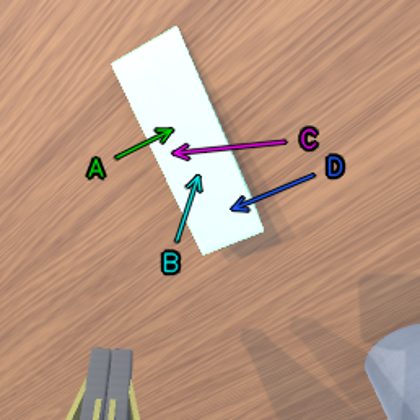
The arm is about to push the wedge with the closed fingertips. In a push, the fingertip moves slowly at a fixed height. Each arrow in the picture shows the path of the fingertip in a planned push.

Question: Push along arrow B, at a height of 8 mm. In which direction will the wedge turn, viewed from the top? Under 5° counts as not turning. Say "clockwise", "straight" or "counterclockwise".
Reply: counterclockwise
